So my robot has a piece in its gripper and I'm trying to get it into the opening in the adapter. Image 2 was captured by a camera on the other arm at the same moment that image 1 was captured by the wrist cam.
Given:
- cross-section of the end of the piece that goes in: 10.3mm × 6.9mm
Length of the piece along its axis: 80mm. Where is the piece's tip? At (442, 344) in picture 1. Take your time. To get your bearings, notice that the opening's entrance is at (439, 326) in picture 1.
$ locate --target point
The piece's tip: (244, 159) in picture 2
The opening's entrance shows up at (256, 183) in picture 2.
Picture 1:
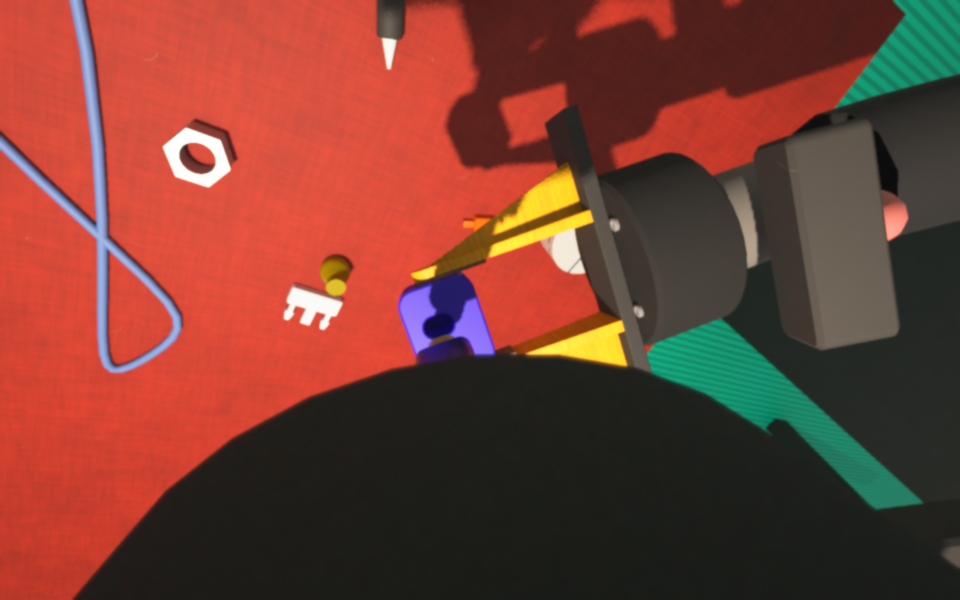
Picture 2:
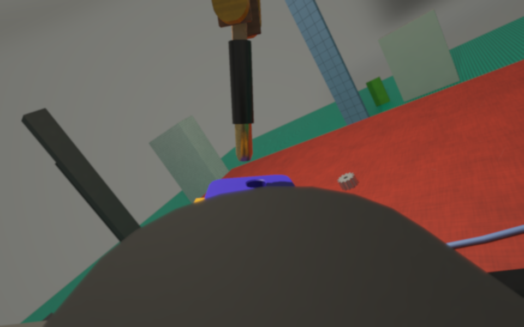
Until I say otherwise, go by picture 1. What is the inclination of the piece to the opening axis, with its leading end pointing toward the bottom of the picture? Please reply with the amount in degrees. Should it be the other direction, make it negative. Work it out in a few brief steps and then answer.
Leading end at (442, 344)
20 mm back along its center line: (444, 358)
If it were straight, that would be at (445, 360)
The difference has a component of 1.7 px toward the top of the picture
At about 3.15 px/mm, that's 1.7 / 3.15 = 0.5 mm
Its rear end leans asin(0.5 / 20) = 1° that way, so its leading end points toward the bottom of the picture
Answer: 1
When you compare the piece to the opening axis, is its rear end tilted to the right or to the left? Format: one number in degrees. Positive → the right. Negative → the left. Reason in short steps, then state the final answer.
Leading end at (442, 344)
20 mm back along its center line: (444, 358)
If it were straight, that would be at (445, 360)
The difference has a component of 0.4 px to the left
At about 3.26 px/mm, that's 0.4 / 3.26 = 0.1 mm
Its rear end leans asin(0.1 / 20) = 0° that way
Answer: 0
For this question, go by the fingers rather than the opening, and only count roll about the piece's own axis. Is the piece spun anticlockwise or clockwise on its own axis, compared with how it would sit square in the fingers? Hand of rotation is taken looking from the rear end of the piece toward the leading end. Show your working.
Across its leading end, its midline runs from (432, 348) to (452, 340)
Square in the fingers, that would run from (431, 345) to (453, 343)
So it's rolled about 15° anticlockwise
Answer: Anticlockwise
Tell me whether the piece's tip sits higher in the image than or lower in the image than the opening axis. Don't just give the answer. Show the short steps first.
Leading end at (442, 344), opening at (439, 326)
Gap along the axis ≈ 10.6 mm
Pushed straight in, it lands at (441, 337)
Its miss has a component of 11.5 px toward the bottom of the picture
Scale that way ≈ 2.65 px/mm
Offset = 11.5 / 2.65 = 4.3 mm
Answer: Lower
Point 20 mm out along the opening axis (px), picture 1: (441, 338)
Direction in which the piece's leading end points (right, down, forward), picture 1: [-0.11, -0.13, 0.99]
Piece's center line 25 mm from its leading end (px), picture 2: (242, 99)
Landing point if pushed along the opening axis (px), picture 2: (246, 183)
